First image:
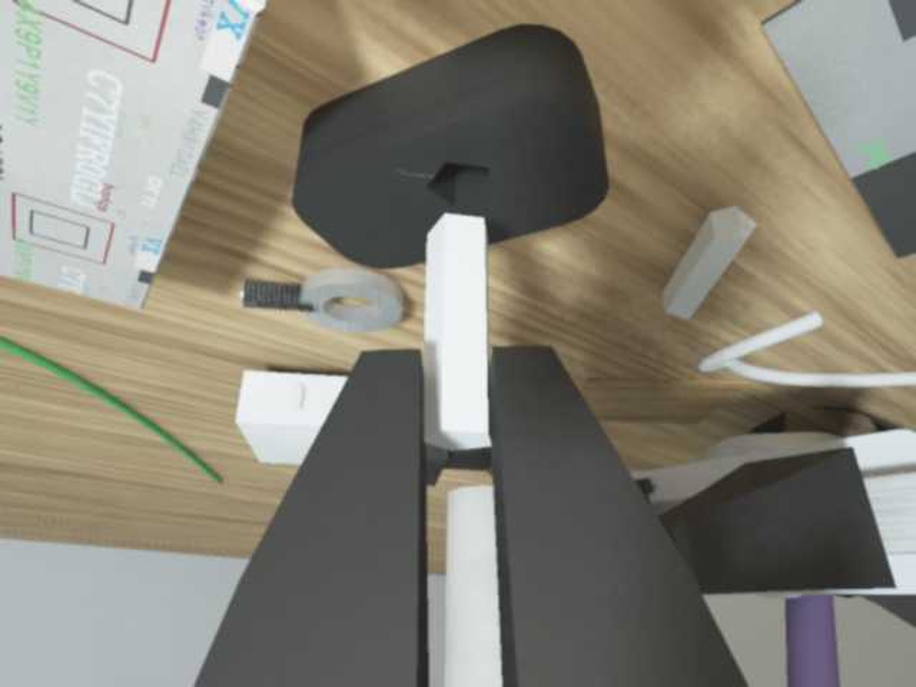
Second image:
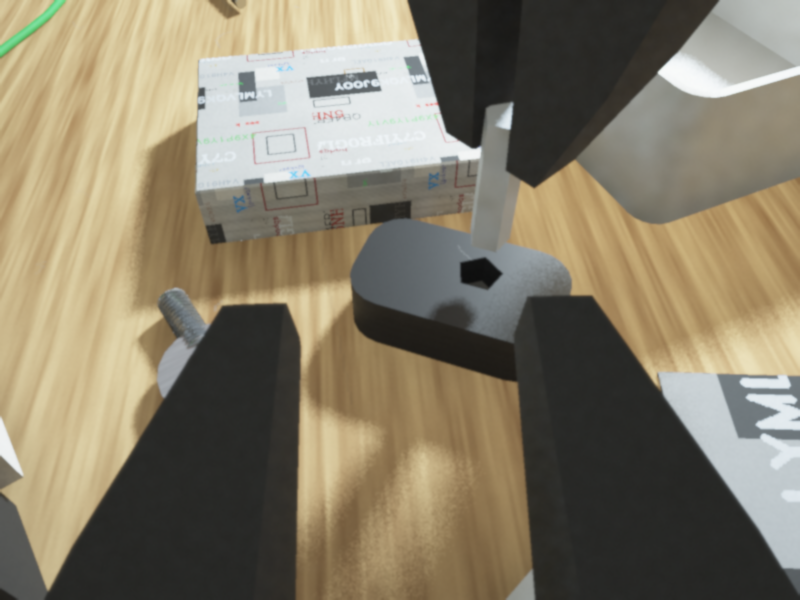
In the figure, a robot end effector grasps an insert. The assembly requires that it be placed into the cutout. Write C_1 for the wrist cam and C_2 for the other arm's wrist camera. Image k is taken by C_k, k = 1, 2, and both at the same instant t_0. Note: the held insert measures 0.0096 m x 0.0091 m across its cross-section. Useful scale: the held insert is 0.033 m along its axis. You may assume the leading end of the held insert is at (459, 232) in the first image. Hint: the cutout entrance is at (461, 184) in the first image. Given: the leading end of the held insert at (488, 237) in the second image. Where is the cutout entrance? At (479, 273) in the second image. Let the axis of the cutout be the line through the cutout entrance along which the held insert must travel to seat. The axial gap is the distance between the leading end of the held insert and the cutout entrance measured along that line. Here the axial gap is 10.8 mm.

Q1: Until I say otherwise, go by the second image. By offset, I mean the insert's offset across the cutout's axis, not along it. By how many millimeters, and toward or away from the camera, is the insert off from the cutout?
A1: 1.6 mm away from the camera.

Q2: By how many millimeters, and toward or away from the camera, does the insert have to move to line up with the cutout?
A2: 1.6 mm toward the camera.

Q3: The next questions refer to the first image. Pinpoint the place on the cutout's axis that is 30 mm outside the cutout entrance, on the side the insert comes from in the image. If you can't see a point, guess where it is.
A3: (460, 348)

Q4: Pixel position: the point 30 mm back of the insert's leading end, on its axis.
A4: (458, 416)

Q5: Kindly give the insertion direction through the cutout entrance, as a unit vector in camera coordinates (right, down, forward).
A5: [0.01, -0.91, 0.42]

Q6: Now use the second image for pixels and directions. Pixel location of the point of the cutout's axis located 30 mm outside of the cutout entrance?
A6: (493, 177)

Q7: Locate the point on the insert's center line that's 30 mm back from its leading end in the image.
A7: (505, 130)

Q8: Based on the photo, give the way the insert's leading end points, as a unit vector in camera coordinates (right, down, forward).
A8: [-0.01, 0.64, 0.77]

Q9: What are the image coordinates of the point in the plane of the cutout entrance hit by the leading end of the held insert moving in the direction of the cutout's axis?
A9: (483, 268)

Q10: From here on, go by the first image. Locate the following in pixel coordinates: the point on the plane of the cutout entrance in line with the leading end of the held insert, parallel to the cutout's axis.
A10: (460, 177)
